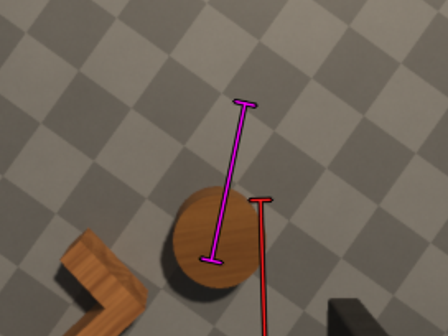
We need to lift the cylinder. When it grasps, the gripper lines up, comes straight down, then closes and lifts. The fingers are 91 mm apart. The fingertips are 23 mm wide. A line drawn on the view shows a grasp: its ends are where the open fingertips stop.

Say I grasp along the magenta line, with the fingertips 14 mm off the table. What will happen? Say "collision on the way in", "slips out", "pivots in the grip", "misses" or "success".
collision on the way in
